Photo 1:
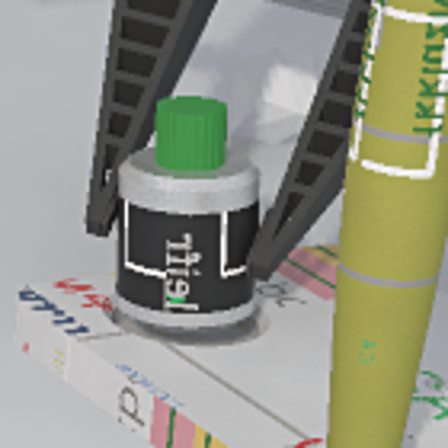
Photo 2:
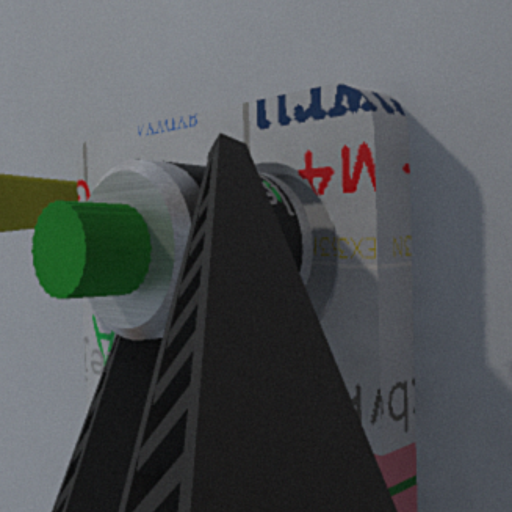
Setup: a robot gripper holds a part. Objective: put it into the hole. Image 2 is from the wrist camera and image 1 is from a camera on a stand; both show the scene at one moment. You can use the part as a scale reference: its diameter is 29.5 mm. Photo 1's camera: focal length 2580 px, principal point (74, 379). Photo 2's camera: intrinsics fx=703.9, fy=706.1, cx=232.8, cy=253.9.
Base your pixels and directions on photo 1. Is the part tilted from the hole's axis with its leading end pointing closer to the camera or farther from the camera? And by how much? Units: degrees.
closer, 1°
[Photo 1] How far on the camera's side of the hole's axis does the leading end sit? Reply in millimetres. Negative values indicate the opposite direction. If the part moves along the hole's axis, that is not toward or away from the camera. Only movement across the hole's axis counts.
1.5
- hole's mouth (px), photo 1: (186, 314)
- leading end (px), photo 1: (184, 311)
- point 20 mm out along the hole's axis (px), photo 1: (195, 225)
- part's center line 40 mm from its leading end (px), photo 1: (191, 129)
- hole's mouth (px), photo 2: (266, 254)
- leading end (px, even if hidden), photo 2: (258, 248)
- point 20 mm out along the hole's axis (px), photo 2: (187, 260)
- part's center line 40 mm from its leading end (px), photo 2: (86, 249)
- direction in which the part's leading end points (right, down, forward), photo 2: [0.69, -0.01, 0.72]
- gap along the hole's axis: 1.0 mm
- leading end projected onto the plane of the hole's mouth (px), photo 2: (262, 248)
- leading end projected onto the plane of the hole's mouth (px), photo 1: (184, 316)
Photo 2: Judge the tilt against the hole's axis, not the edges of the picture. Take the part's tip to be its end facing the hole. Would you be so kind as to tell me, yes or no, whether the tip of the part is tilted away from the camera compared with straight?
Yes
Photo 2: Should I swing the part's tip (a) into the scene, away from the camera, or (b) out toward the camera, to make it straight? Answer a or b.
b
